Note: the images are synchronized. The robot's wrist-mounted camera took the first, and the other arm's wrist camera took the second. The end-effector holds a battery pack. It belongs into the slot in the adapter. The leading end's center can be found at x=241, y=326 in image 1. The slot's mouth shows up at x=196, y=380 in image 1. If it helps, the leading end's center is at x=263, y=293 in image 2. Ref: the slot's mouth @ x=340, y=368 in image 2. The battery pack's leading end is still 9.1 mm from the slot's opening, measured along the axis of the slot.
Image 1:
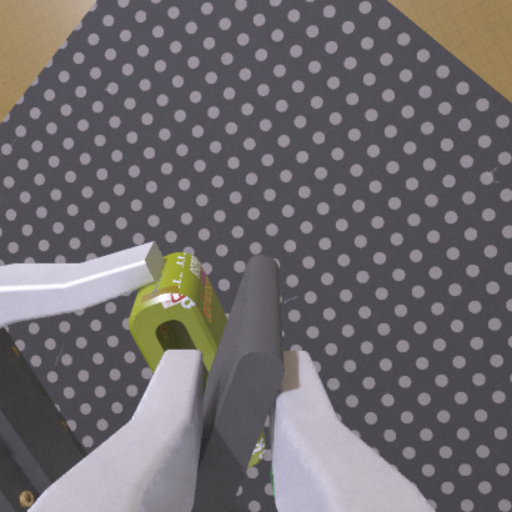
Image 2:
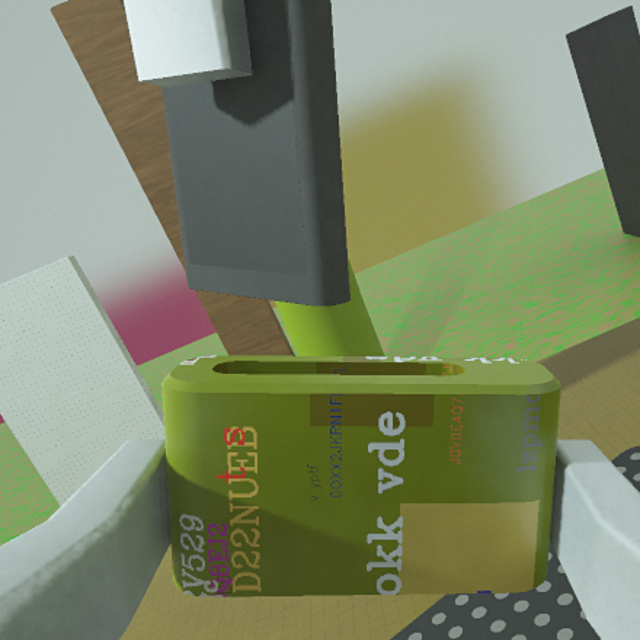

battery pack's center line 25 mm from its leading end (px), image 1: x=236, y=373
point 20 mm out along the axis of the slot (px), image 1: x=193, y=423
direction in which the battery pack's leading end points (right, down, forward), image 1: [-0.02, -0.32, 0.95]
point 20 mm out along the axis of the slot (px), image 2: x=341, y=242
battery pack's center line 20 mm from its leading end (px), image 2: x=252, y=181
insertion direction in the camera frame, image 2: [-0.03, 0.97, 0.22]
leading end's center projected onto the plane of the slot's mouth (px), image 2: x=264, y=341
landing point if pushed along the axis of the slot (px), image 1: x=240, y=311
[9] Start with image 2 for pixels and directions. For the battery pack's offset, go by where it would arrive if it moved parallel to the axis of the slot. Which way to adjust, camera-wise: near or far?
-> Near.
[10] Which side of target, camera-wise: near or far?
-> Far.
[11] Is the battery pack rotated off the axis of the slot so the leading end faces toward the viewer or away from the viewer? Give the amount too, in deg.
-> 2.5° away
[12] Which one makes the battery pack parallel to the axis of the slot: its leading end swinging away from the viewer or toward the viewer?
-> toward
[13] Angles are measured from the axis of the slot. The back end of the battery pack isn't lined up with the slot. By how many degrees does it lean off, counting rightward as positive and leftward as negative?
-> -4.1°
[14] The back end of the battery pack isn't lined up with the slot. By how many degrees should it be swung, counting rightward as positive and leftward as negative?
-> +4.1°
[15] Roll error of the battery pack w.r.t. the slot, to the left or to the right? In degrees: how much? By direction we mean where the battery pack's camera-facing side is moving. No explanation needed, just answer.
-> 40.9° left
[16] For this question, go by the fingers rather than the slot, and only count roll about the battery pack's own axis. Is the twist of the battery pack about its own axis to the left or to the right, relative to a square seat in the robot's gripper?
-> left
